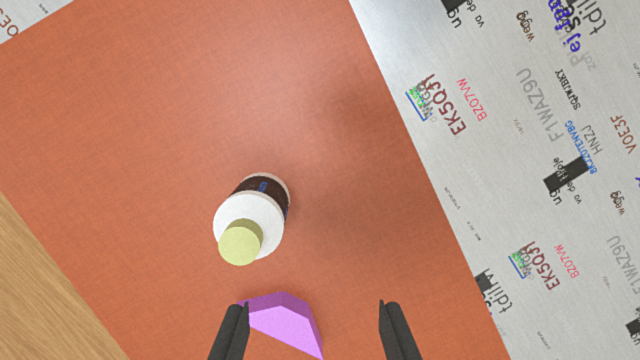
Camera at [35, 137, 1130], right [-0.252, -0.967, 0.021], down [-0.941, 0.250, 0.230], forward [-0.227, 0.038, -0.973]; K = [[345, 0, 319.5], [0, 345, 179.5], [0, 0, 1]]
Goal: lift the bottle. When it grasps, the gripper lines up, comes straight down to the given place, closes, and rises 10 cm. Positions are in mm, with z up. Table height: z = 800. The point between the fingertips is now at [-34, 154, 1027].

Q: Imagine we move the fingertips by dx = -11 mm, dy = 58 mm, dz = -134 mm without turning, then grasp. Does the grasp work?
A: Yes.

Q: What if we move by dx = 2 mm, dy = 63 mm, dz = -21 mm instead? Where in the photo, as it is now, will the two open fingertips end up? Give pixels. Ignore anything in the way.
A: [108, 316] and [217, 314]
